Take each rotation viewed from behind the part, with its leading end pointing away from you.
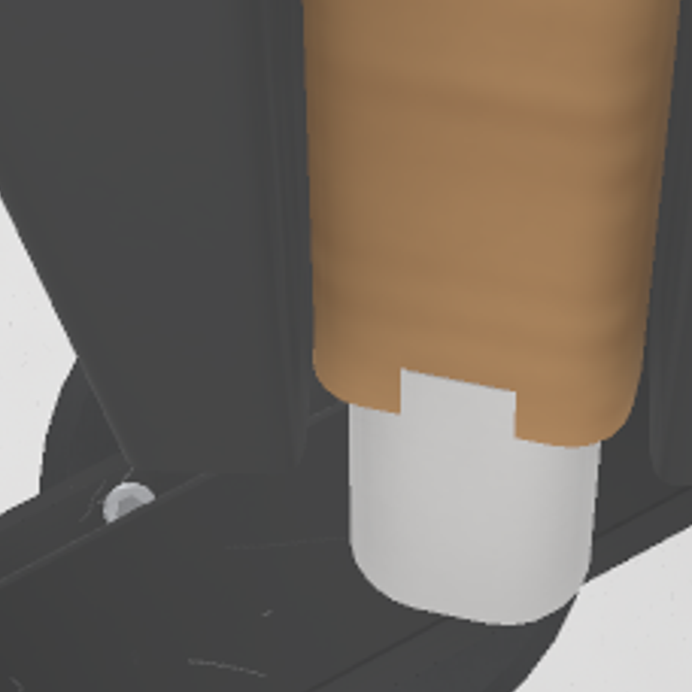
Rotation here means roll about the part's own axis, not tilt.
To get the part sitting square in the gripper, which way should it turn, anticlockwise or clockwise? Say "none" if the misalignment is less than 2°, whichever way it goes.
anticlockwise

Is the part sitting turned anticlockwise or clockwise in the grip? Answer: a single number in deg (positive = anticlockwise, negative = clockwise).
-12.0
